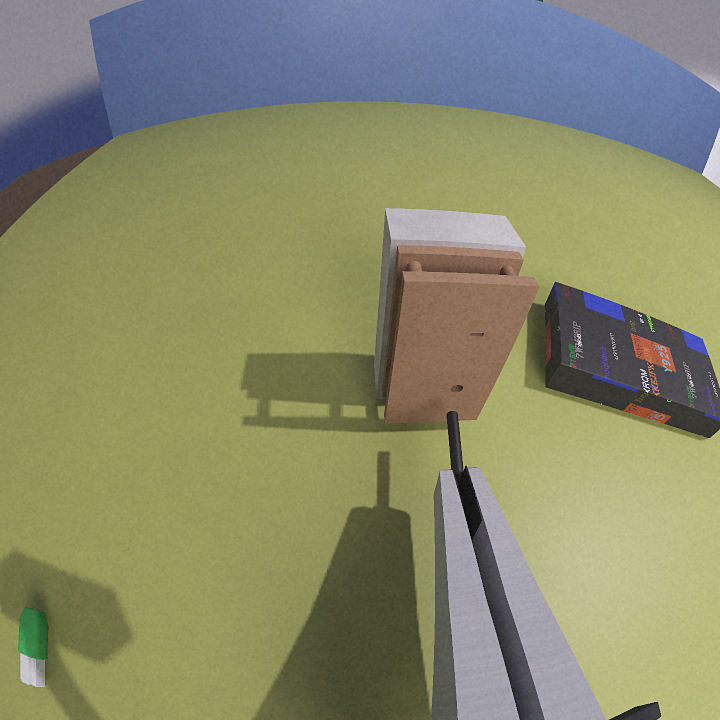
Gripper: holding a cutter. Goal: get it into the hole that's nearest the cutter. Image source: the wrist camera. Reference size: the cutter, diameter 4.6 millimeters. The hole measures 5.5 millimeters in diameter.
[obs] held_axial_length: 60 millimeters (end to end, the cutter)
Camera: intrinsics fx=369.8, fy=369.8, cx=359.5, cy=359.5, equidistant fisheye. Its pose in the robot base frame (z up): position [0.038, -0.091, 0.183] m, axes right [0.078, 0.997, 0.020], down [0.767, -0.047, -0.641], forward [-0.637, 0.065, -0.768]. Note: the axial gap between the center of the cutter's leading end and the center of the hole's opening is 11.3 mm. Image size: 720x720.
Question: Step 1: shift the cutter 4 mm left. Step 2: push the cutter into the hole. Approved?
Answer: Not yet. That move goes the wrong way. Tilt the cutter's back end 4.3° right, pivoting on its leading end. Move the cutter 4 mm right. Then push it straight in.
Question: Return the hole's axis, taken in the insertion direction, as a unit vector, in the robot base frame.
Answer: [-1.00, 0.05, 0.00]
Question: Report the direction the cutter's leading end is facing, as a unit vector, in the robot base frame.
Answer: [-0.99, 0.12, 0.00]
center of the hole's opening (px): (456, 388)
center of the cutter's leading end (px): (451, 413)
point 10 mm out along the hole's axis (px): (461, 408)
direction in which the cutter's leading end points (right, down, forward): [0.05, -0.77, 0.64]
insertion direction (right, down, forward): [-0.03, -0.77, 0.64]
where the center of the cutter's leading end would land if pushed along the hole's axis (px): (447, 390)
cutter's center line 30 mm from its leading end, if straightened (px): (464, 482)
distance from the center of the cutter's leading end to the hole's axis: 4 mm
